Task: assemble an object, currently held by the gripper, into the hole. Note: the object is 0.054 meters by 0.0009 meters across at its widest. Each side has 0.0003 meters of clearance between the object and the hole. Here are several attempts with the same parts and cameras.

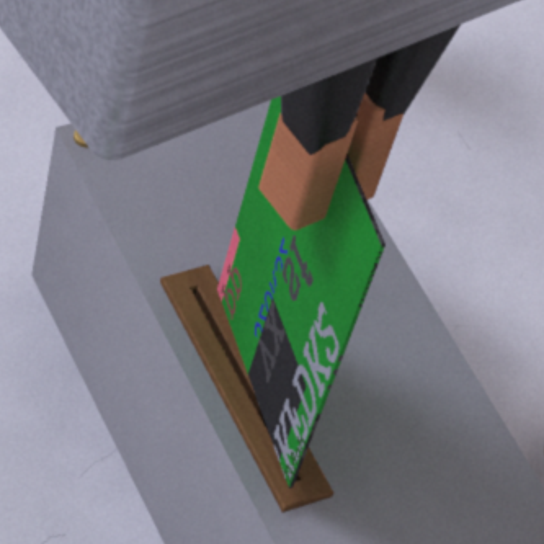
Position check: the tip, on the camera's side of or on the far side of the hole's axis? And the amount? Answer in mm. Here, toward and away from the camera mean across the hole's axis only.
2.8 mm to the camera's side
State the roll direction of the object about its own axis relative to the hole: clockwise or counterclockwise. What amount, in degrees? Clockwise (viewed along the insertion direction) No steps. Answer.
8° clockwise
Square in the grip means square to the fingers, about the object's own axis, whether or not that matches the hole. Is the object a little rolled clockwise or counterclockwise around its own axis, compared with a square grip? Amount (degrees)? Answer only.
16° clockwise
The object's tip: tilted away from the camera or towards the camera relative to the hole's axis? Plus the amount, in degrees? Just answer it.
0°
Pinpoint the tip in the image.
(253, 385)
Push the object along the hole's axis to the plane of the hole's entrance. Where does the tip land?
(251, 393)

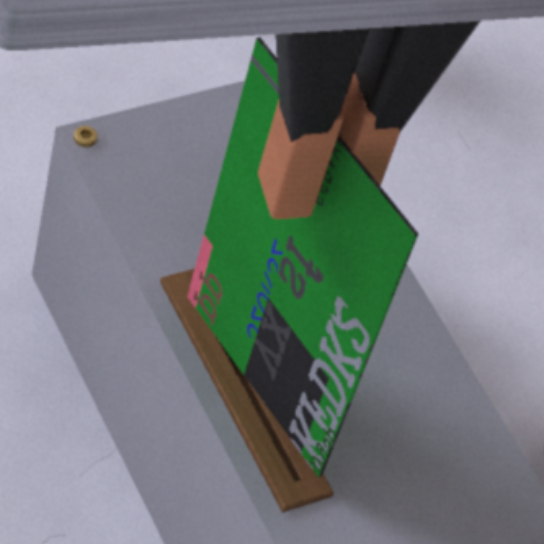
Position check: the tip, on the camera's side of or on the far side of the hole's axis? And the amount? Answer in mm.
1.8 mm to the camera's side
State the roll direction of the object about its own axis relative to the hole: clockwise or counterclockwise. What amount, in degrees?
8° counterclockwise
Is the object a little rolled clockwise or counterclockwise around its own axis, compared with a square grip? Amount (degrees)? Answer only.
20° counterclockwise
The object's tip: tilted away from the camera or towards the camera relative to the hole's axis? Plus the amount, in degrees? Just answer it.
0°
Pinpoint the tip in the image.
(252, 384)
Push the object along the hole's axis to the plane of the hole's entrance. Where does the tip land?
(251, 389)

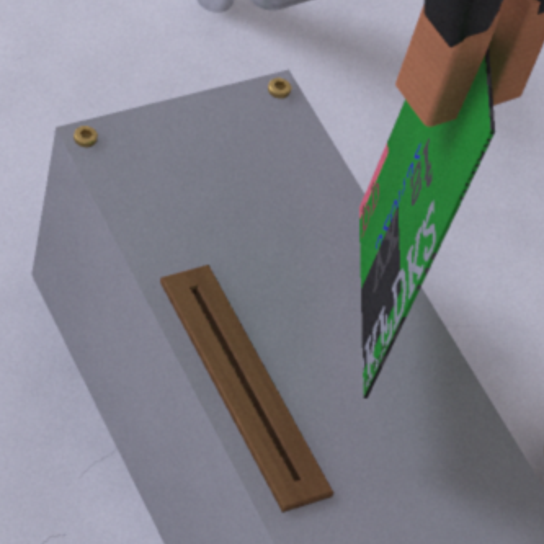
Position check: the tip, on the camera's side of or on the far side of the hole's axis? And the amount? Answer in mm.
20.3 mm to the far side
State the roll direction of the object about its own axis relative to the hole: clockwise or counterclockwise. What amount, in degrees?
27° clockwise
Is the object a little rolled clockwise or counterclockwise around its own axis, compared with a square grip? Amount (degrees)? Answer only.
31° clockwise
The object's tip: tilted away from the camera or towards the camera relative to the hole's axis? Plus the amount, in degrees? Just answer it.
2° towards
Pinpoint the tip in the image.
(362, 300)
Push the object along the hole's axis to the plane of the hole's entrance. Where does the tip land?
(347, 340)

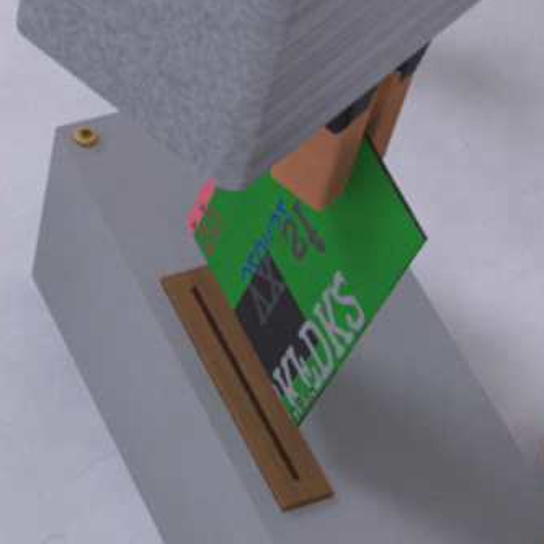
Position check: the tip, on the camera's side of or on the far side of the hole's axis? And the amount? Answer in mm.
6.4 mm to the far side
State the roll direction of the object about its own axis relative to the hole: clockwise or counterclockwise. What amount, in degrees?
4° counterclockwise
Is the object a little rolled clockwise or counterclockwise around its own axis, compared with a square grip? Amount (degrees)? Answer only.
19° clockwise
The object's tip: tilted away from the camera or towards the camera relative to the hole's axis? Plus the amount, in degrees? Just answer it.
8° away
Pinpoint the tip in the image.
(241, 322)
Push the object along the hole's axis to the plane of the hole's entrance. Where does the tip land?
(231, 352)

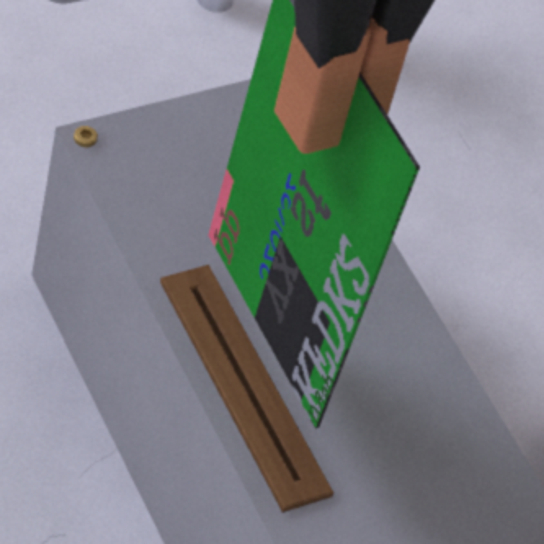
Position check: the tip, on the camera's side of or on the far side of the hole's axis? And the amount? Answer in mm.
0.1 mm to the far side
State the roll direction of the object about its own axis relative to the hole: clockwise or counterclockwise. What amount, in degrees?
0°
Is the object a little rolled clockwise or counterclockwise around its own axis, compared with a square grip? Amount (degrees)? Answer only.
0°
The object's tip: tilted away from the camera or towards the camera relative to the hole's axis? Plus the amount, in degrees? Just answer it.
0°
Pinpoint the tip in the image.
(261, 329)
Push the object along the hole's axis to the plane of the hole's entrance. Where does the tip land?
(245, 380)

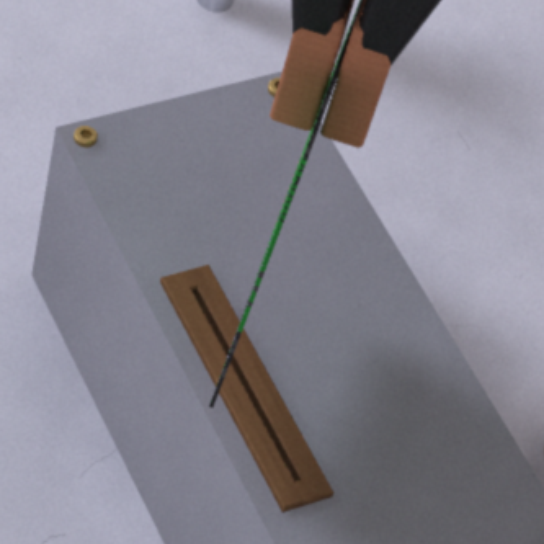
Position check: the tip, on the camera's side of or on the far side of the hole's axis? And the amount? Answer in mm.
1.9 mm to the far side
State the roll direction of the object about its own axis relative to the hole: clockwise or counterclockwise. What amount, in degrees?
41° clockwise
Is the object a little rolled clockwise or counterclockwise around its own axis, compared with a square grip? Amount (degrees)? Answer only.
0°
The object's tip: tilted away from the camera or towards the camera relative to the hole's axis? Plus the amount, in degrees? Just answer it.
2° away
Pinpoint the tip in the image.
(246, 309)
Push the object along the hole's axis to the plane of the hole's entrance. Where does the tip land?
(228, 368)

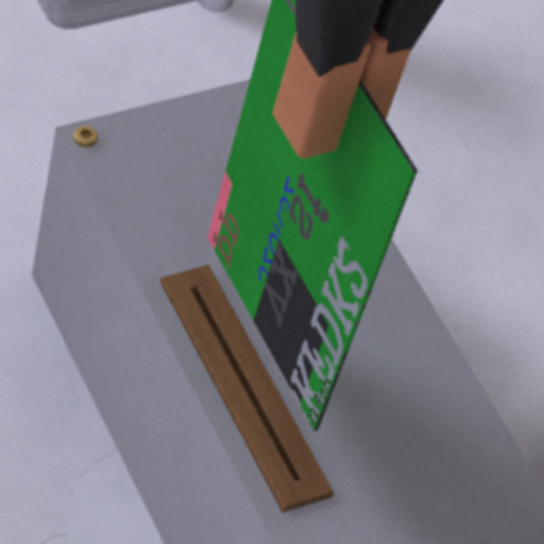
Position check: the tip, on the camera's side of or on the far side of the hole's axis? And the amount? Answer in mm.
0.0 mm
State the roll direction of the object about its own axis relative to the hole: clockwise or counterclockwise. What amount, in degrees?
0°
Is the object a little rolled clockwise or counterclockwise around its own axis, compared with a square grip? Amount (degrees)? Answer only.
0°
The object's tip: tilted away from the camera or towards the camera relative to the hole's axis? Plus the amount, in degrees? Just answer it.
0°
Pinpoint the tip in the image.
(260, 331)
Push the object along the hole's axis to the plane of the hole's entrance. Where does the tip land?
(245, 380)
